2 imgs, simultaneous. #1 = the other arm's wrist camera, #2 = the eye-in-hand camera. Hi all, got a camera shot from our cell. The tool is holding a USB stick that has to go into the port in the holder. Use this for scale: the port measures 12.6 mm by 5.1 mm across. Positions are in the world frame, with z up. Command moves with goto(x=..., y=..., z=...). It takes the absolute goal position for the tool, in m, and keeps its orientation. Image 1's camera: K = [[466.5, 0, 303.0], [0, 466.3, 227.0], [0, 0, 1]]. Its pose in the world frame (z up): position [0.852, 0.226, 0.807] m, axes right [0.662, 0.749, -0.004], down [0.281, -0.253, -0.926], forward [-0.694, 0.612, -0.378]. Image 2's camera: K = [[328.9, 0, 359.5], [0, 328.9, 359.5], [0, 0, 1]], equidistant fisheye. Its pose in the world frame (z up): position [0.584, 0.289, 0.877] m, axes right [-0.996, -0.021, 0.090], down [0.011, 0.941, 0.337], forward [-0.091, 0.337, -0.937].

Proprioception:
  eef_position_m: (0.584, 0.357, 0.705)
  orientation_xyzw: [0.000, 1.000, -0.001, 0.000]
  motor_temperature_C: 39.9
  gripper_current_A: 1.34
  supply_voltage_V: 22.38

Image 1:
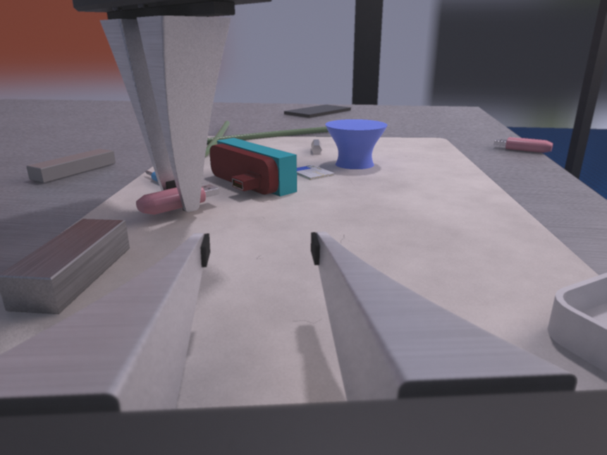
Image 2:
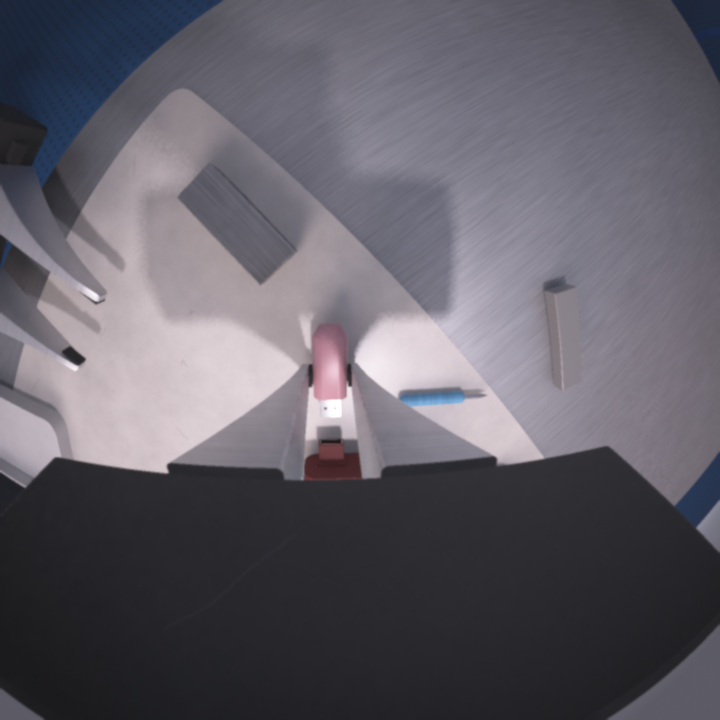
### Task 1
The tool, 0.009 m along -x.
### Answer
goto(x=0.575, y=0.357, z=0.705)
